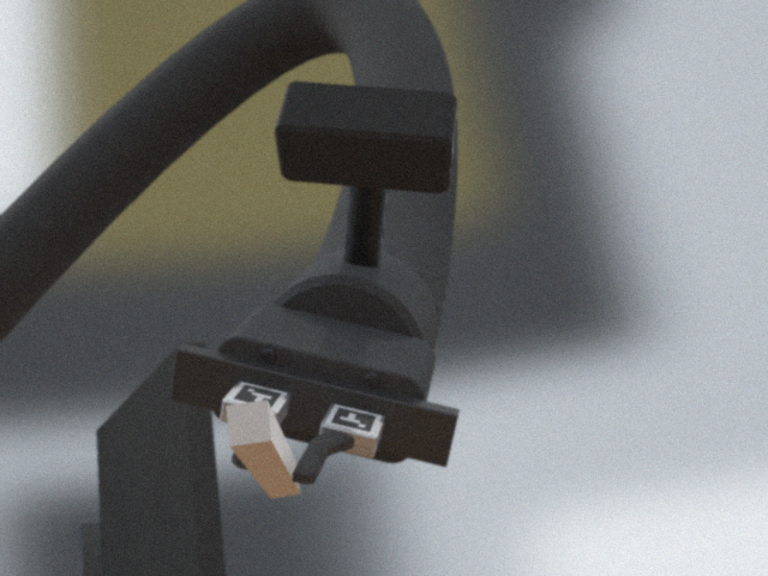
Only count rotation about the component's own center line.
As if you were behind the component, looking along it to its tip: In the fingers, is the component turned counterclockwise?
No
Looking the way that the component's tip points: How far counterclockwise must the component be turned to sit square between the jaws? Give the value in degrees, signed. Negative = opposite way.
22
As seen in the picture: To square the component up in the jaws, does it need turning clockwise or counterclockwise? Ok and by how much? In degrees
Clockwise, 22°
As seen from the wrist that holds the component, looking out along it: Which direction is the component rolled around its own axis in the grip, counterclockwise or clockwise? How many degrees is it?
Clockwise, 22°
